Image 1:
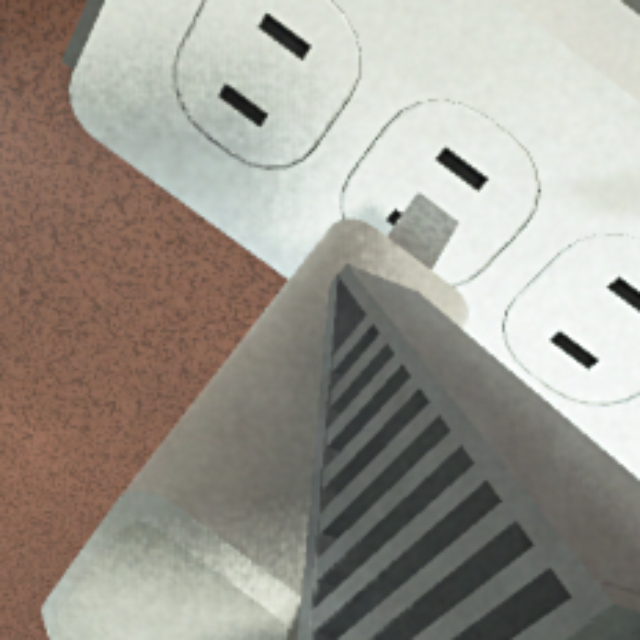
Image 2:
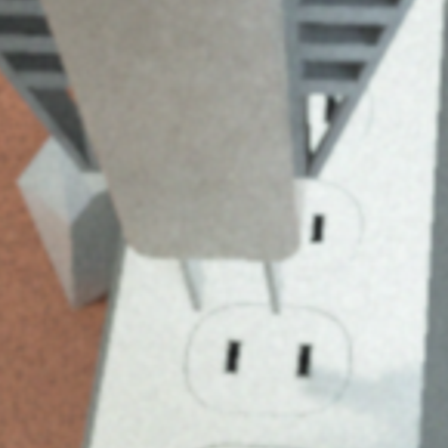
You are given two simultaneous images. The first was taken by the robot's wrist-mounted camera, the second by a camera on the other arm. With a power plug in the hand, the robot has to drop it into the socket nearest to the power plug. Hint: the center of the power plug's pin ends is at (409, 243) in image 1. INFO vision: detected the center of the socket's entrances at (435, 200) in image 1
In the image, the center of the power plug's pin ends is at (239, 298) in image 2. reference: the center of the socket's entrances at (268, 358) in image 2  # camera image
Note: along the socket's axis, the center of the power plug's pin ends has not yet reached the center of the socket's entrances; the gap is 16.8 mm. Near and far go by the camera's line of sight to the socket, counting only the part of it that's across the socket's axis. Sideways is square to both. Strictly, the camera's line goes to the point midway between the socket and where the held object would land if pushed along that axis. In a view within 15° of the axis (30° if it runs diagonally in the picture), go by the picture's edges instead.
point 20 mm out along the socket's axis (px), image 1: (393, 275)
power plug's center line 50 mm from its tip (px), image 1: (243, 502)
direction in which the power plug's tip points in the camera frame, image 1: [0.37, -0.55, 0.75]
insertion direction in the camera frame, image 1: [0.35, -0.58, 0.74]
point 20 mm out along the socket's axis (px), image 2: (256, 282)
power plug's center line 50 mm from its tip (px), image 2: (177, 30)
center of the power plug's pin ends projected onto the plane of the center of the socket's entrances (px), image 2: (250, 361)
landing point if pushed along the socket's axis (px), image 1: (443, 182)
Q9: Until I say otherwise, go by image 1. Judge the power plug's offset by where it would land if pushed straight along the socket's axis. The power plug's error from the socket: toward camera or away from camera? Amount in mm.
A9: Toward camera, 3.1 mm.
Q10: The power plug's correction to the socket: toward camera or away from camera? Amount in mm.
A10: Away from camera, 3.1 mm.
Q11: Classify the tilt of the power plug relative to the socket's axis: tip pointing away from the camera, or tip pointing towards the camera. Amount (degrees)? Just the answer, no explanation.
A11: away, 1°
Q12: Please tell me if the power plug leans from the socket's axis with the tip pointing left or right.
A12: right
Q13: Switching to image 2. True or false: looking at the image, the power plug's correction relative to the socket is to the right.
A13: True
